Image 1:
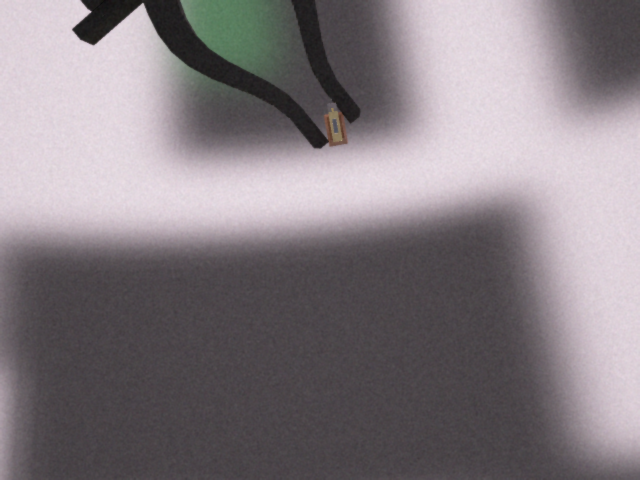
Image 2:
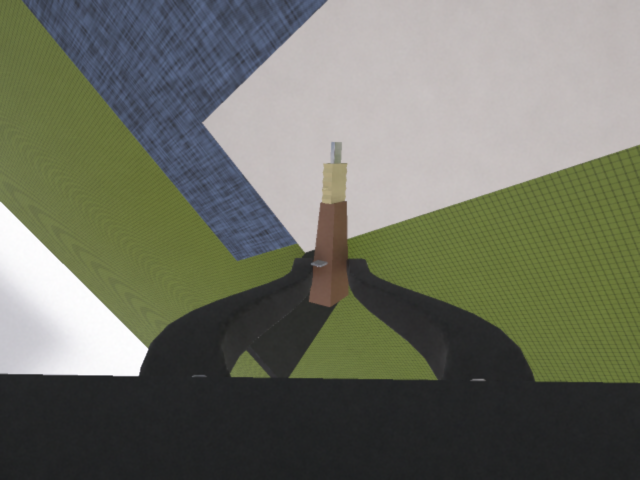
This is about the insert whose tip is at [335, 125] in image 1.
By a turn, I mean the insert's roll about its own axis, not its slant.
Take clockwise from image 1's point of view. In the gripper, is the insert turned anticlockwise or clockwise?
Clockwise
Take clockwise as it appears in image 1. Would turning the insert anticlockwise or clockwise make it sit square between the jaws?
Anticlockwise
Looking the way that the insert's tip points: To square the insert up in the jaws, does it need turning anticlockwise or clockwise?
Clockwise
